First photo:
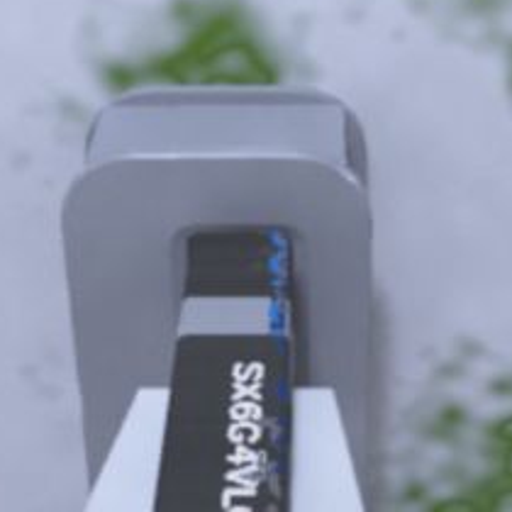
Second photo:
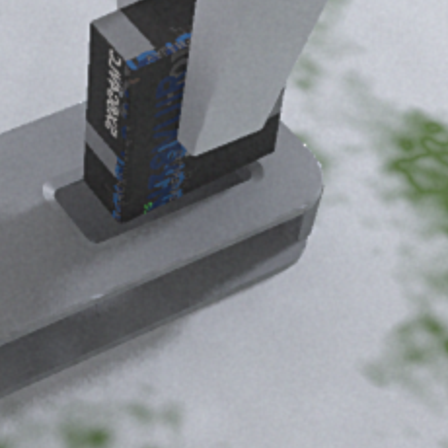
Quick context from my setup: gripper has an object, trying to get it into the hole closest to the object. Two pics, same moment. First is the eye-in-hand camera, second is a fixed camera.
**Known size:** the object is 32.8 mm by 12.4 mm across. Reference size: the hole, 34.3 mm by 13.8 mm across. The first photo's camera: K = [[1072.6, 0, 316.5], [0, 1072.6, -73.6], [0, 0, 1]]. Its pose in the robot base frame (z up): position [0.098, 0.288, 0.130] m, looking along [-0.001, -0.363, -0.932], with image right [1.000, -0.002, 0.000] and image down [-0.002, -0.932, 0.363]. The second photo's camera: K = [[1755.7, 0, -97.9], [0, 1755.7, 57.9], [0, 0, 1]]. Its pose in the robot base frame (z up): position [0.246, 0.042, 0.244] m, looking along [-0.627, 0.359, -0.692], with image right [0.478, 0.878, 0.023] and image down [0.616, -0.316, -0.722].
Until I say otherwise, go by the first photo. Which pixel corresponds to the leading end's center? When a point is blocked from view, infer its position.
(245, 332)
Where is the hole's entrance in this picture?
(242, 344)
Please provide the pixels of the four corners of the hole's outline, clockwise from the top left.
(184, 237), (293, 237), (295, 441), (195, 442)
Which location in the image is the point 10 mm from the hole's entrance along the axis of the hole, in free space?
(237, 402)
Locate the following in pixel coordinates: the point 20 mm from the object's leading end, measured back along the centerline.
(235, 470)
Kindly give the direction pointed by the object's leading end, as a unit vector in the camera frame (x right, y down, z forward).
[0.00, -0.44, 0.90]
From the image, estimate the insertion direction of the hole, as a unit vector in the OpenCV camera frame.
[0.00, -0.36, 0.93]
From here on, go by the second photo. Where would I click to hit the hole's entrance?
(154, 180)
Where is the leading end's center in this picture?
(179, 163)
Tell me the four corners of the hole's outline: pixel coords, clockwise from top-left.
(50, 188), (210, 123), (256, 173), (93, 242)
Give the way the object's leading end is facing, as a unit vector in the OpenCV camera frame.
[0.05, 0.69, 0.72]
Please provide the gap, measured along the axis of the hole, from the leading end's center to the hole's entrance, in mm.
2.8 mm
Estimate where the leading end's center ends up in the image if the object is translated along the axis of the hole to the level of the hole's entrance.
(177, 174)
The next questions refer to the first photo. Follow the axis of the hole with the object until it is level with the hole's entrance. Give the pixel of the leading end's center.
(246, 316)
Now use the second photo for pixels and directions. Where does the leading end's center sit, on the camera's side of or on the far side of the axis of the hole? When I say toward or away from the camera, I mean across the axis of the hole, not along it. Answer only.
far side
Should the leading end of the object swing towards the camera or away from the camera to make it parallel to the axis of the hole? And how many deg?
towards, 3.3 degrees
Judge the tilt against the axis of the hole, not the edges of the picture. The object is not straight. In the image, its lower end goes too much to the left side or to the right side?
right
